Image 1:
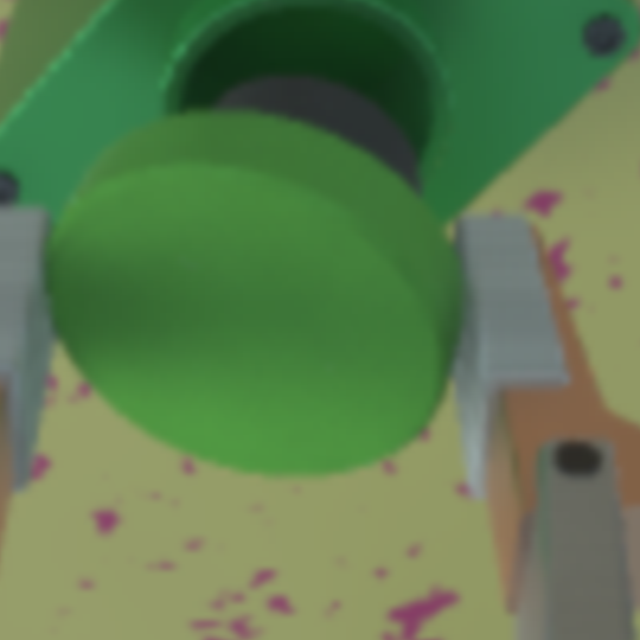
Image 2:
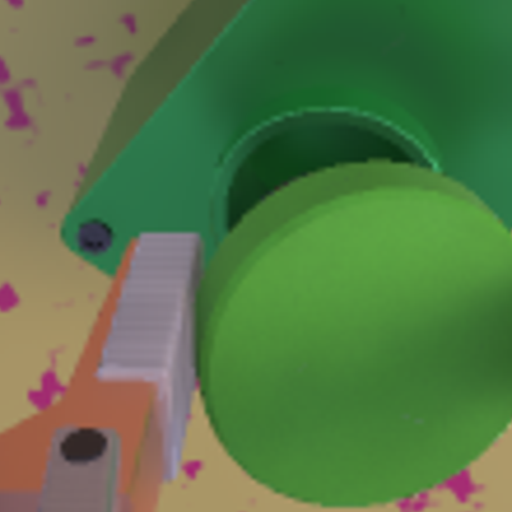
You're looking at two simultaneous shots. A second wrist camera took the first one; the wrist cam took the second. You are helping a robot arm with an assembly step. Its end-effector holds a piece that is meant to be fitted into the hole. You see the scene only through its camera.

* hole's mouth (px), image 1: (306, 119)
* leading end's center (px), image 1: (308, 171)
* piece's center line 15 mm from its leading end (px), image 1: (274, 252)
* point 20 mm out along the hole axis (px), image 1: (309, 211)
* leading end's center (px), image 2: (326, 256)
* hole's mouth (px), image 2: (329, 216)
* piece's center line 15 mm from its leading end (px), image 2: (352, 304)
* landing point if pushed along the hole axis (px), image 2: (329, 216)
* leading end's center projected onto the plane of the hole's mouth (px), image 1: (305, 120)
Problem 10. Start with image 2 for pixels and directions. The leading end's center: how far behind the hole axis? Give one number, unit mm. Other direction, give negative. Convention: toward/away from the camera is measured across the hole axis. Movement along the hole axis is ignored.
0.0
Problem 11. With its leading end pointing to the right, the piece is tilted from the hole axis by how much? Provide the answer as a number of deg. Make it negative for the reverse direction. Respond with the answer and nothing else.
-15.2
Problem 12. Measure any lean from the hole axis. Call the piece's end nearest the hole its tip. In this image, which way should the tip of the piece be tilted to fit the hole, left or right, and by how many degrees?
Right, 15.2 degrees
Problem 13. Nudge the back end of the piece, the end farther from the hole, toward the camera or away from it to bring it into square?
Away from it
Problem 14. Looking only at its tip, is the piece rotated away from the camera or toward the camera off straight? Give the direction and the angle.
Away from the camera, 6.7°
